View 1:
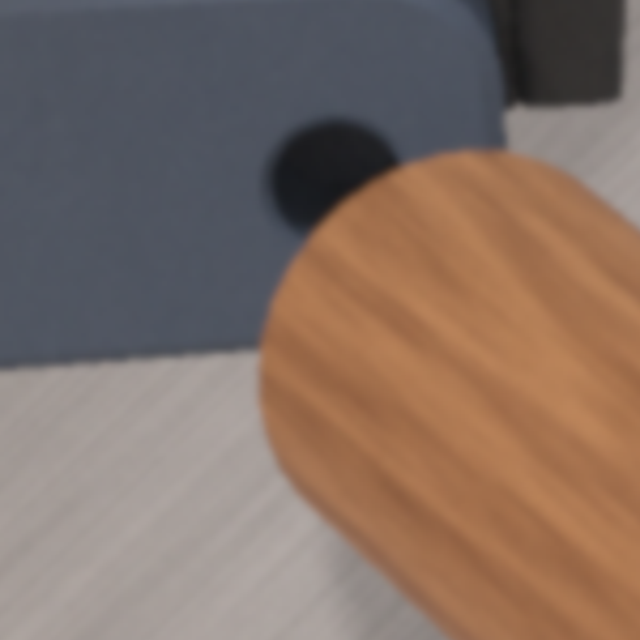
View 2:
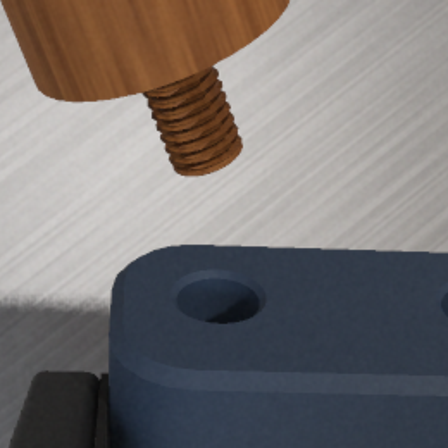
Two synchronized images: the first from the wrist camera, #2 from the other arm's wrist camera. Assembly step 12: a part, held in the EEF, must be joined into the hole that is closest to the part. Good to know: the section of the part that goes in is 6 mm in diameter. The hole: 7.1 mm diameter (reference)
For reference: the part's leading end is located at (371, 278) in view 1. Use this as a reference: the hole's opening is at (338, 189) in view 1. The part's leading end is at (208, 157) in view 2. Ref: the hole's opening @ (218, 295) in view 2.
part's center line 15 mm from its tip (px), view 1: (498, 391)
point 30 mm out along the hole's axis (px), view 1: (346, 422)
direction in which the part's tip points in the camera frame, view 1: [-0.50, -0.46, 0.73]
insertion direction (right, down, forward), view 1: [-0.15, -0.51, 0.85]
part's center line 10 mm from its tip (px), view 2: (164, 39)
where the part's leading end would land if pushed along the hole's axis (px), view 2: (201, 295)
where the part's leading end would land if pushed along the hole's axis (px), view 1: (366, 188)
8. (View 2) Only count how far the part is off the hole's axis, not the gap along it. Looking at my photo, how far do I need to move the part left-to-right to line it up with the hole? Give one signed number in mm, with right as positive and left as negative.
+1.4 mm
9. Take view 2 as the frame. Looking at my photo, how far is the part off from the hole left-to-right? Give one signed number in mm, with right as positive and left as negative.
-1.4 mm
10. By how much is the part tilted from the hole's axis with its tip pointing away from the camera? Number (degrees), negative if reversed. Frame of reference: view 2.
-1
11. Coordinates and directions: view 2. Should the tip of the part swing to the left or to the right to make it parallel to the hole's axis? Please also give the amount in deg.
22° left
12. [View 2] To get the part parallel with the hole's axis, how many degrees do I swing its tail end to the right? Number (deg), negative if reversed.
22
